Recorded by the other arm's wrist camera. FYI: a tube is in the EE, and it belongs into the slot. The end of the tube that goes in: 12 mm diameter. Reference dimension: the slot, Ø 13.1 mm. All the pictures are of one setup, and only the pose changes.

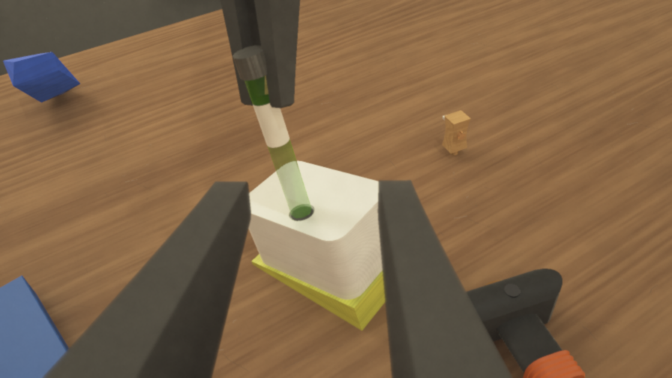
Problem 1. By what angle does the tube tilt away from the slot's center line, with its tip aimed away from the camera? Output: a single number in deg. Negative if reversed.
0
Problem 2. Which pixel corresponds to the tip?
(301, 212)
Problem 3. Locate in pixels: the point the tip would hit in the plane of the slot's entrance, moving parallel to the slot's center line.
(301, 212)

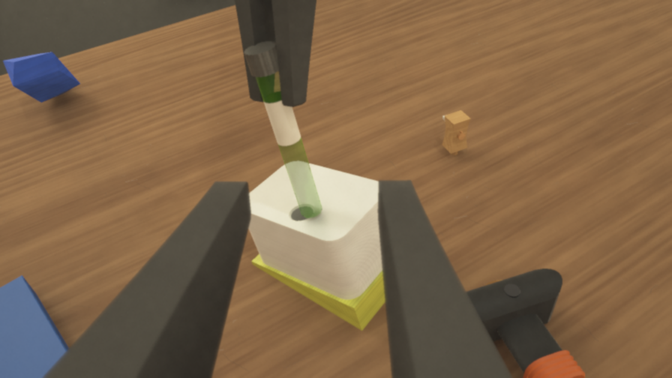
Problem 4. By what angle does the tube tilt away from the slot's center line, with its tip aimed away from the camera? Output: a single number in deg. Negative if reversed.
0
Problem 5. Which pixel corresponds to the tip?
(312, 211)
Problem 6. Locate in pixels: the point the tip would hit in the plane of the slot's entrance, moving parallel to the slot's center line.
(313, 214)

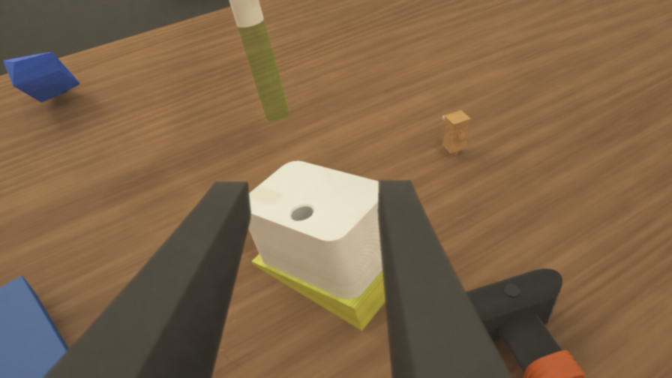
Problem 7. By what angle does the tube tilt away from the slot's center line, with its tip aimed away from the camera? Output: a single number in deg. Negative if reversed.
+1
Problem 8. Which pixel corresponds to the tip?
(277, 115)
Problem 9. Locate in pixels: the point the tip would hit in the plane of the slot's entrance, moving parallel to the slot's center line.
(309, 212)

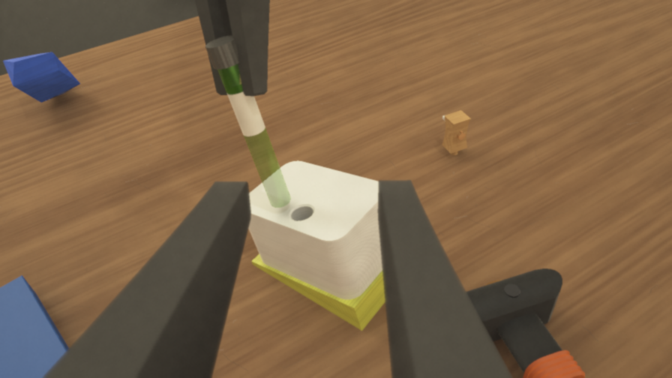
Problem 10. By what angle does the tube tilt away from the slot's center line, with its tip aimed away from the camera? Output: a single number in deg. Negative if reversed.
-2
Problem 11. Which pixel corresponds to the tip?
(281, 202)
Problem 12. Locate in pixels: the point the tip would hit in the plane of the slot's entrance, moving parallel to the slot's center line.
(283, 208)

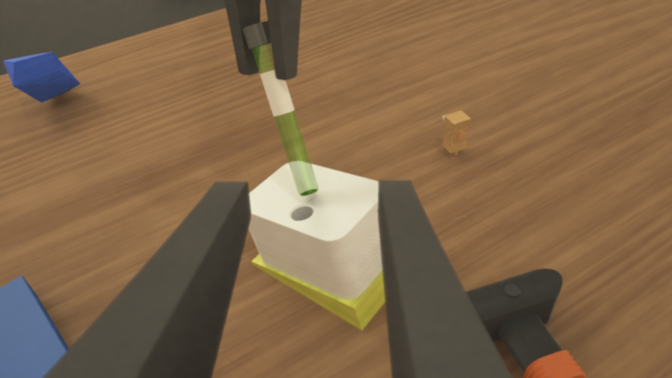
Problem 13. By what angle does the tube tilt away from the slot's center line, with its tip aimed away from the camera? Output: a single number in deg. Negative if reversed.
-20
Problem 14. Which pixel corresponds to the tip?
(309, 192)
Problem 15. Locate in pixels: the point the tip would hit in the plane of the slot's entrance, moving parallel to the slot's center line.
(311, 199)

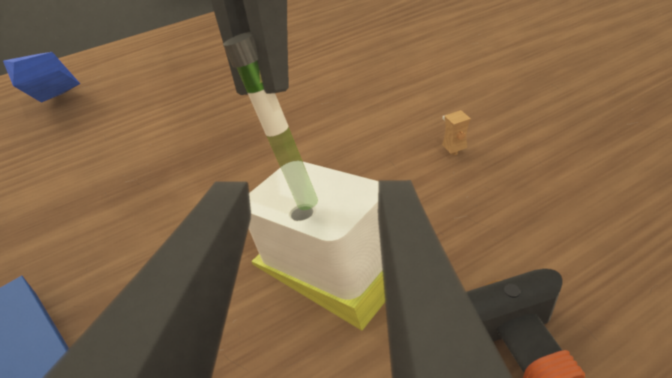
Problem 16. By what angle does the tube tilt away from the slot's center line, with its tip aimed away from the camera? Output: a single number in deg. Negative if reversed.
-4
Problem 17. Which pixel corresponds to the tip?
(308, 204)
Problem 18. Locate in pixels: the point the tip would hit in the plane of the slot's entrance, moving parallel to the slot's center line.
(311, 213)

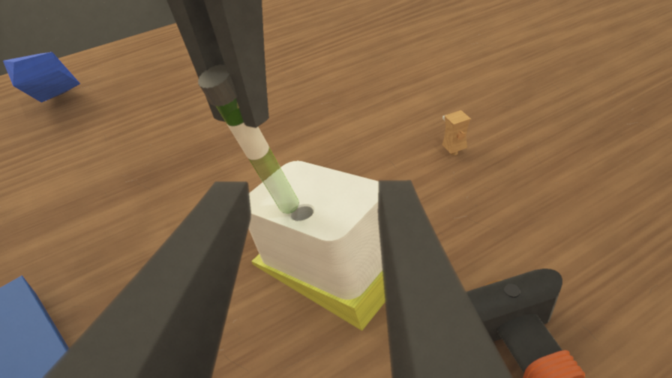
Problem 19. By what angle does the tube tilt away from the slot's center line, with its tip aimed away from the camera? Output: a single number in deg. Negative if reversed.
+13
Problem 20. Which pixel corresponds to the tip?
(289, 205)
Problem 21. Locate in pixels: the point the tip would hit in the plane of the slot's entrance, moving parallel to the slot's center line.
(291, 210)

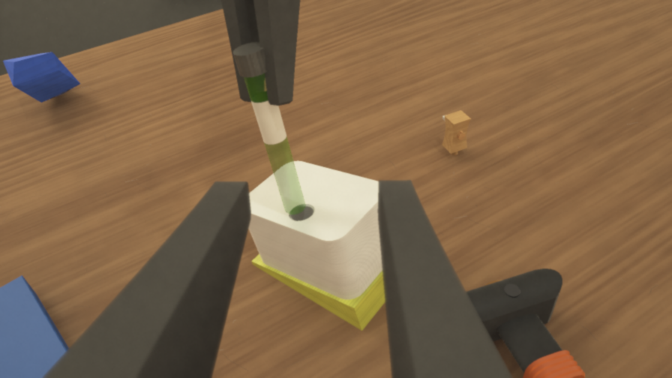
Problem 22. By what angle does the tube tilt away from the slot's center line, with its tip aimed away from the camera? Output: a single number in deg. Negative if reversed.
+2
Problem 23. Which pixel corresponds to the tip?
(295, 208)
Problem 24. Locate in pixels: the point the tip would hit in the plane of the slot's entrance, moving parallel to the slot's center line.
(296, 210)
